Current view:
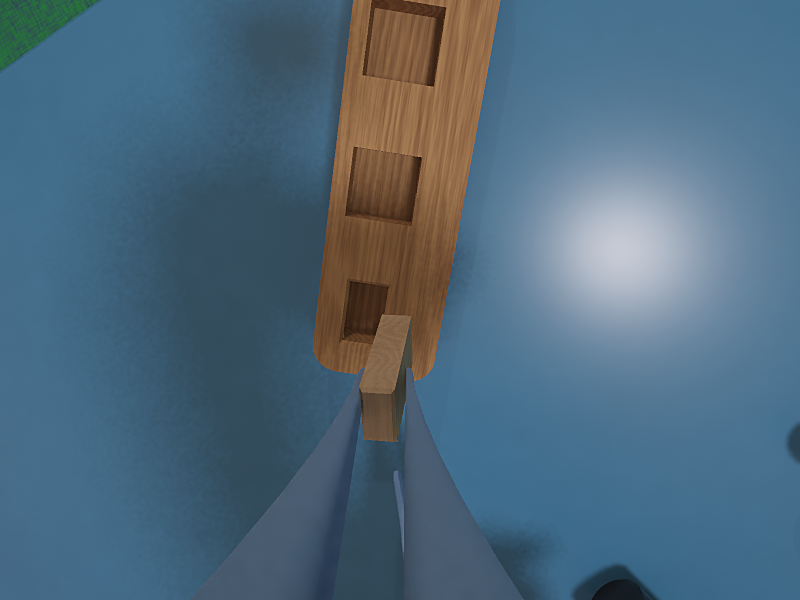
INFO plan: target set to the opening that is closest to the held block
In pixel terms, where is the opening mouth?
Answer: (364, 314)
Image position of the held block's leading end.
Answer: (398, 337)
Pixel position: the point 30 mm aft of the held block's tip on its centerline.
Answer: (383, 397)
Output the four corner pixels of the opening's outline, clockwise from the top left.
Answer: (350, 281), (388, 287), (379, 346), (342, 340)
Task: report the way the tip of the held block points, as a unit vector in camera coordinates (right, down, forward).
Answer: [0.14, -0.49, 0.86]
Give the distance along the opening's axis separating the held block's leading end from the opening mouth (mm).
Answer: 25.1 mm
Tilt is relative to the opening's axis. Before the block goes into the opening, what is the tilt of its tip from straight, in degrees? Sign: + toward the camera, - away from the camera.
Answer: +16°
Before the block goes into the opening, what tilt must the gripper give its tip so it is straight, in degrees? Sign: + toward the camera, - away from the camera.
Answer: -16°
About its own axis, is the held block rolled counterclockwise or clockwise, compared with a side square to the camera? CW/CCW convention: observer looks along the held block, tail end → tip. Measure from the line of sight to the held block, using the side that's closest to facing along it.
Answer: Counterclockwise
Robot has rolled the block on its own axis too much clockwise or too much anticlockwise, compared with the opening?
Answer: anticlockwise
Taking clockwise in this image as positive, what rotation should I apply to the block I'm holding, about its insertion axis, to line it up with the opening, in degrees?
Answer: +9°
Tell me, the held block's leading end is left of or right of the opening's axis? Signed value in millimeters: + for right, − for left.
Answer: 12.7
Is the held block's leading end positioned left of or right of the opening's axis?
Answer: Right
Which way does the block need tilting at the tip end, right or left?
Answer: Left
